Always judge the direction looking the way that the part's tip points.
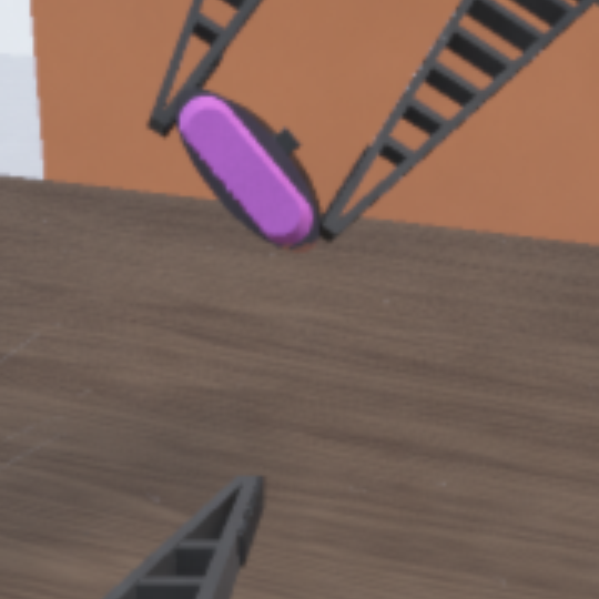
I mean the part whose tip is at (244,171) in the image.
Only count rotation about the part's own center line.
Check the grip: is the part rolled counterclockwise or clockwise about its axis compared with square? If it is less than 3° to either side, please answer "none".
Counterclockwise
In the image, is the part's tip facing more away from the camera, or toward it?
Toward
